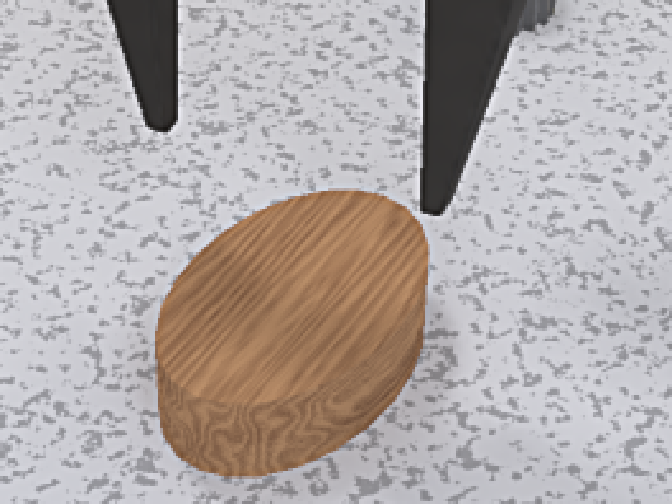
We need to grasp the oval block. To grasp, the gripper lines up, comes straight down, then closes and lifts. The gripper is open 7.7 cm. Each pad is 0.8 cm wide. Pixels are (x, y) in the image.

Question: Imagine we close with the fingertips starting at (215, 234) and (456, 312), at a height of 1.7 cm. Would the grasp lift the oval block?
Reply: No.
